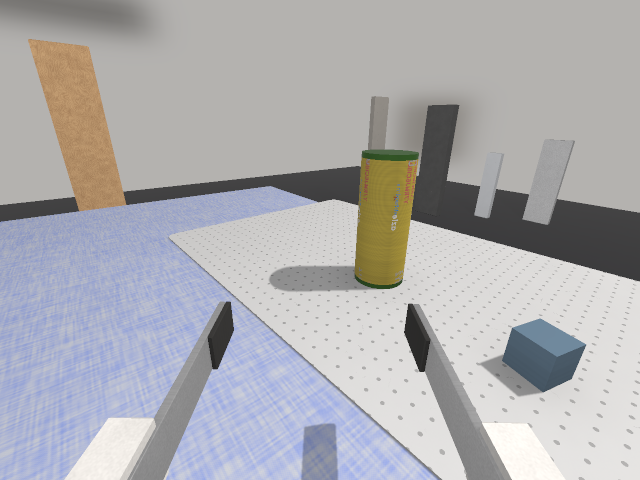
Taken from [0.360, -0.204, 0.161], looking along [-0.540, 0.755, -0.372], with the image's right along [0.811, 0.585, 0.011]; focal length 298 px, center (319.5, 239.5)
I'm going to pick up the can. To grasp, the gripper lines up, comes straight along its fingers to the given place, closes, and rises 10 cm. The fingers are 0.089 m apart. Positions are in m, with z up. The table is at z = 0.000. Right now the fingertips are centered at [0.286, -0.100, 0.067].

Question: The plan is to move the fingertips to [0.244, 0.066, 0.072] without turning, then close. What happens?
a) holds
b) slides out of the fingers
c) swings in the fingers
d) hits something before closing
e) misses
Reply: a

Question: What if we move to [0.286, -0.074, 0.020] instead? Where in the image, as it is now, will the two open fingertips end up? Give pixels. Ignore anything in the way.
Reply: [273, 356] and [412, 357]

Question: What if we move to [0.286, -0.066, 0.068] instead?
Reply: [279, 286] and [427, 288]

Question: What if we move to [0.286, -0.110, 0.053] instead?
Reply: [220, 347] and [395, 349]

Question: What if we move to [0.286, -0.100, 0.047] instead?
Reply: [236, 346] and [401, 348]

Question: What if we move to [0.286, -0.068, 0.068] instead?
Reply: [276, 288] and [425, 290]

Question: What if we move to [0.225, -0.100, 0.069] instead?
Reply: [168, 277] and [311, 278]

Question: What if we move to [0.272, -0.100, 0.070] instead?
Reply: [214, 301] and [381, 303]

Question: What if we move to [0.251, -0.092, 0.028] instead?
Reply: [213, 339] and [350, 341]
